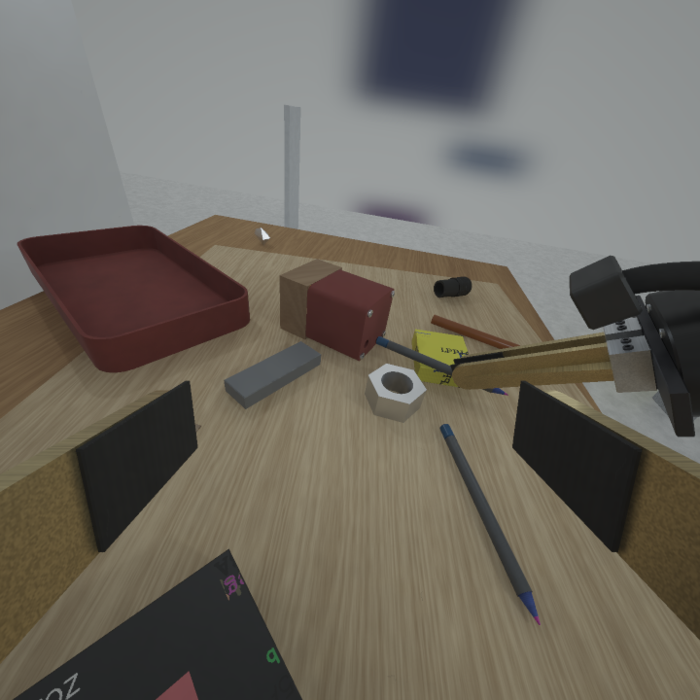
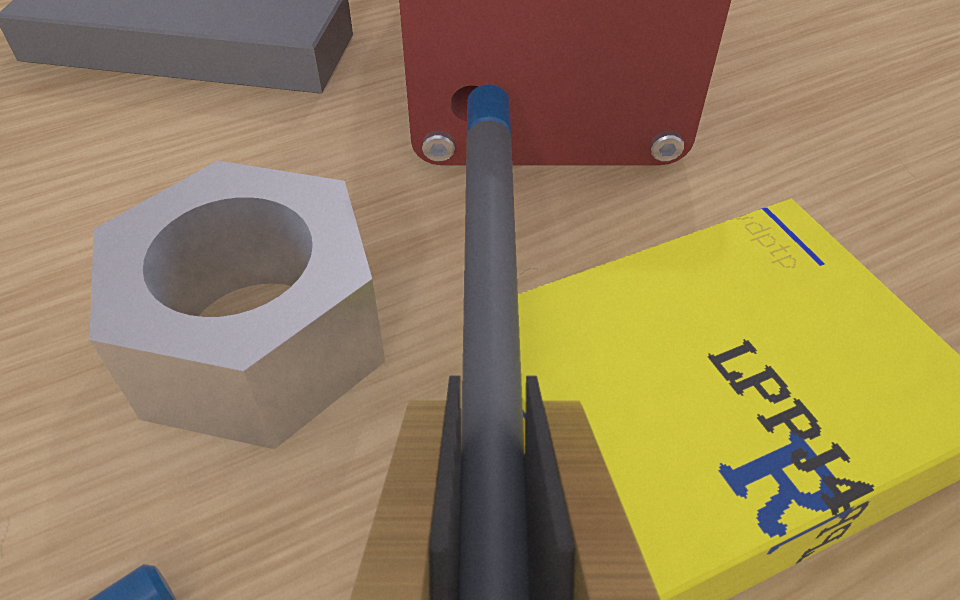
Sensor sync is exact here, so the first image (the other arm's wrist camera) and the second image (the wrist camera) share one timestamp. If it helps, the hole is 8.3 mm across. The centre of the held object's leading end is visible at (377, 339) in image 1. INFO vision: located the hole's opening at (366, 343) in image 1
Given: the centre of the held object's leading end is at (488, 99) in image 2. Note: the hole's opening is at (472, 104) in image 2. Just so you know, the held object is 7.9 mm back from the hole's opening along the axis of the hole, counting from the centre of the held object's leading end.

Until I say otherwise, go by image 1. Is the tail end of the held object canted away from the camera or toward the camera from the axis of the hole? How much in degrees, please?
0.0°
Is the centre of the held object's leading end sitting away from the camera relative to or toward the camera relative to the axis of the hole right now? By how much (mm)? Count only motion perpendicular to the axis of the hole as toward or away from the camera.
Toward, 1.5 mm
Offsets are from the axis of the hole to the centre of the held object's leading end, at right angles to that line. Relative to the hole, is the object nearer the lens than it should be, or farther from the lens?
Nearer
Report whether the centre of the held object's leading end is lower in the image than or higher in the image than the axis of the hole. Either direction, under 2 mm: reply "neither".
Higher
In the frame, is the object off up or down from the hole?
up
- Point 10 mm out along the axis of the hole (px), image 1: (376, 348)
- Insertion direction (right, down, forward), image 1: [-0.86, -0.39, 0.34]
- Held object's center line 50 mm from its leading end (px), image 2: (491, 318)
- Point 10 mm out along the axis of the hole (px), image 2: (471, 137)
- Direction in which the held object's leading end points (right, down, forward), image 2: [0.00, -0.76, 0.65]
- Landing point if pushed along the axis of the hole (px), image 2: (488, 73)
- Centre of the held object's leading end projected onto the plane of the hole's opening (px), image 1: (369, 336)
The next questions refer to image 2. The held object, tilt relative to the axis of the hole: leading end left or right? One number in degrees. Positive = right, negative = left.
0.0
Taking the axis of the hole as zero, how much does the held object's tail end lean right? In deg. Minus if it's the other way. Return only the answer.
0.0
